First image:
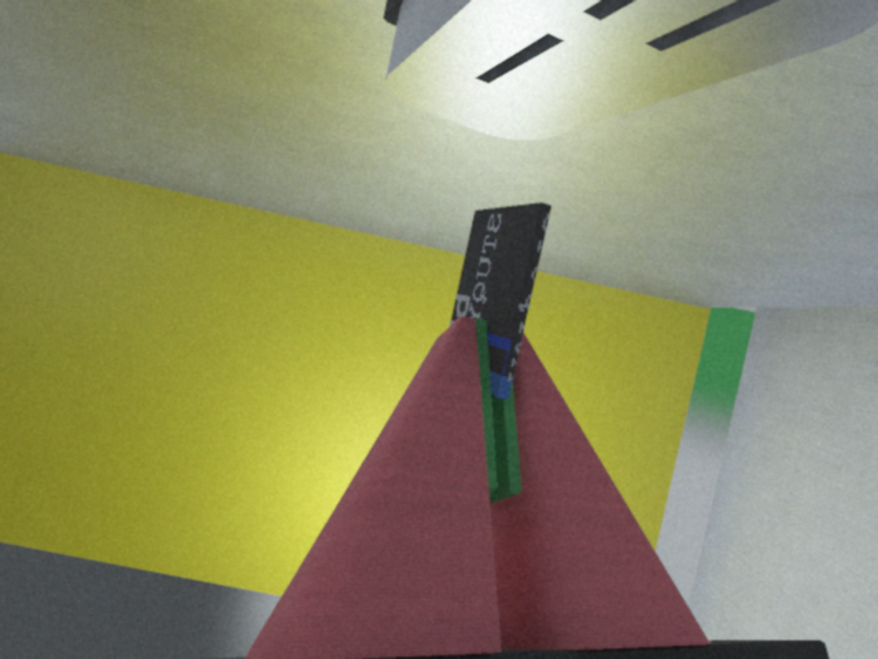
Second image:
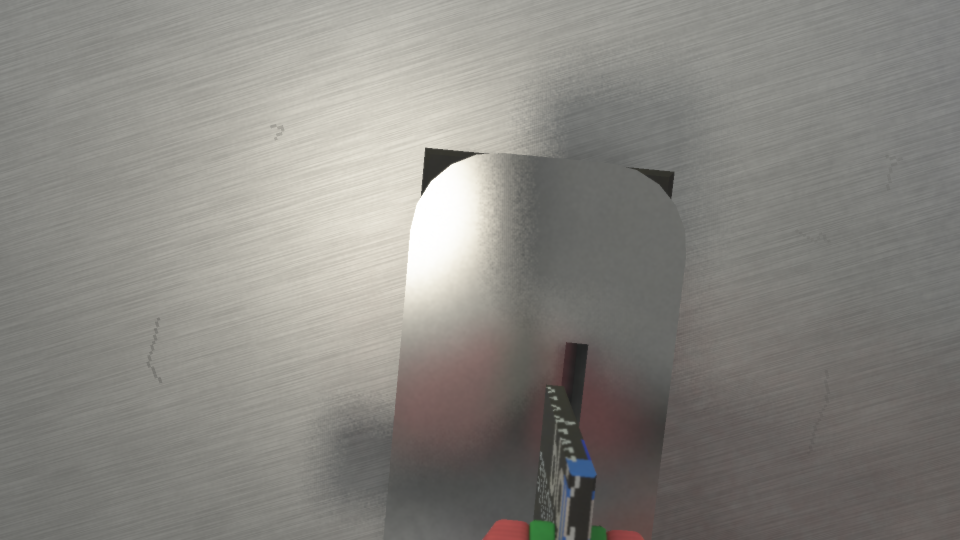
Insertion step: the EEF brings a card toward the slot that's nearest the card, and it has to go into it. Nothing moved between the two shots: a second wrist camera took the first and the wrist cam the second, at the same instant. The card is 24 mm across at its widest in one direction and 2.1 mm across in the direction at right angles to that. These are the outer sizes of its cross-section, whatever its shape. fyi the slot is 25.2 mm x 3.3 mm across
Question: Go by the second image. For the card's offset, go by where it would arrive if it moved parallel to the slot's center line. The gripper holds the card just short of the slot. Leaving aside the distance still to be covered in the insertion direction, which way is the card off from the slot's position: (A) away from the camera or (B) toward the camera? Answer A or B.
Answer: B
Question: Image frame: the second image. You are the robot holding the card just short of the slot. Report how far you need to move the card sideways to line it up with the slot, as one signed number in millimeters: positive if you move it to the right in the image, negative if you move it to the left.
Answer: +4.7 mm
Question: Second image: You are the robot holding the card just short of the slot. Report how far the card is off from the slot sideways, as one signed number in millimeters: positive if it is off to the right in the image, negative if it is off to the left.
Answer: -4.7 mm
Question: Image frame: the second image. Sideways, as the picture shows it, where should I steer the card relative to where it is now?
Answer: Further right
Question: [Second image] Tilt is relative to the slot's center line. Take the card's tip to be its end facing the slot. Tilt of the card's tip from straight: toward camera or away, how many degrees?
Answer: Away, 2°
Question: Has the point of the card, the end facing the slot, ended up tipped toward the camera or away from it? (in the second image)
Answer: Away from it
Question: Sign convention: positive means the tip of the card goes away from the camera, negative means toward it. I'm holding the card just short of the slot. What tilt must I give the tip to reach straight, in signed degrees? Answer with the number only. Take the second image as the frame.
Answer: -2
